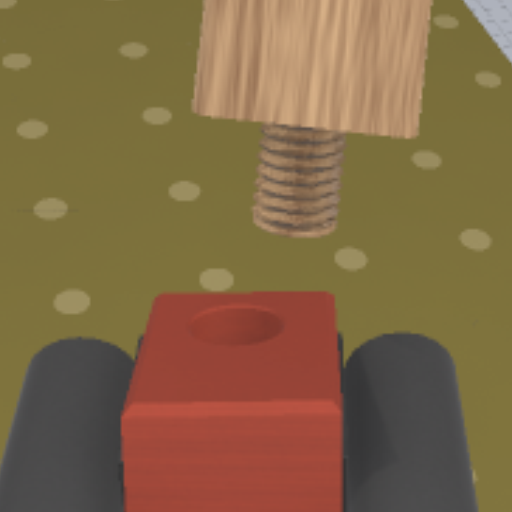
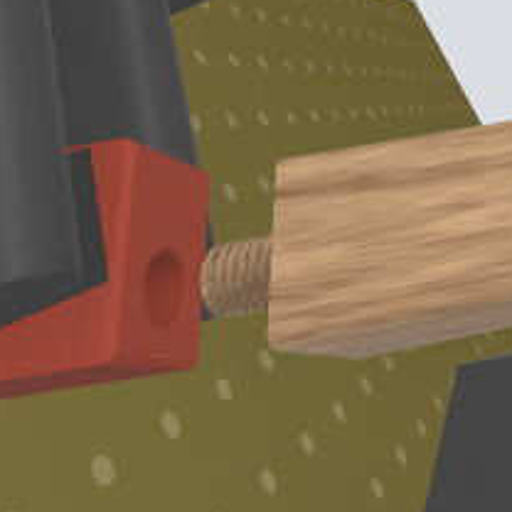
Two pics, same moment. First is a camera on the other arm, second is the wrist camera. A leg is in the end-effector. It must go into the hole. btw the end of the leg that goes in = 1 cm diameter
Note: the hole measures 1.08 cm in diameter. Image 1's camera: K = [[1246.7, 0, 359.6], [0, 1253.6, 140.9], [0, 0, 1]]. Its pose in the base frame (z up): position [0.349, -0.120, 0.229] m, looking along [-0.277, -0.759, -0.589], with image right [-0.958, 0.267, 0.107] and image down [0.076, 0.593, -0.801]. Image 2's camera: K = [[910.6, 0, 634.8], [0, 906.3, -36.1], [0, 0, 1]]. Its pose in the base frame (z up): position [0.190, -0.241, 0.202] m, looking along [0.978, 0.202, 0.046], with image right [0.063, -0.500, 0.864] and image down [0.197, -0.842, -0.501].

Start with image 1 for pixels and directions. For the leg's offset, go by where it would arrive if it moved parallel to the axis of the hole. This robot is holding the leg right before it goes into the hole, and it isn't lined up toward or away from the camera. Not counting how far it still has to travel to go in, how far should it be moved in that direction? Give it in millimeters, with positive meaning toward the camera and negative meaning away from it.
+1 mm
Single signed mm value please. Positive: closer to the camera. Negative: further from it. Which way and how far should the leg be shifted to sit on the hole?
1
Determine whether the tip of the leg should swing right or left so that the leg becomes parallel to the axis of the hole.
Right
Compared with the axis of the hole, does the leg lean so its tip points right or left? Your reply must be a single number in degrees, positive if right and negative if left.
-6
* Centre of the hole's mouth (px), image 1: (236,324)
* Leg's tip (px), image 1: (294,223)
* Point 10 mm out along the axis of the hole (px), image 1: (234,242)
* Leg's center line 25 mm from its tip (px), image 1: (317,6)
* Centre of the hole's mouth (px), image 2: (167,288)
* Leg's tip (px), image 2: (221,280)
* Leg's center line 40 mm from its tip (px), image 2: (498,228)
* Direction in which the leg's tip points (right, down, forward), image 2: [-0.97, 0.22, 0.13]
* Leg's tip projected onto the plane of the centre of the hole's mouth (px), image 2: (138,294)
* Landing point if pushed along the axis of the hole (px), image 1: (295,318)
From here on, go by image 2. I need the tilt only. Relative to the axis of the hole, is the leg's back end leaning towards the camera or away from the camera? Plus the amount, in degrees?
Towards, 6 degrees
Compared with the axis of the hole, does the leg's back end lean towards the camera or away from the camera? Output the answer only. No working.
Towards
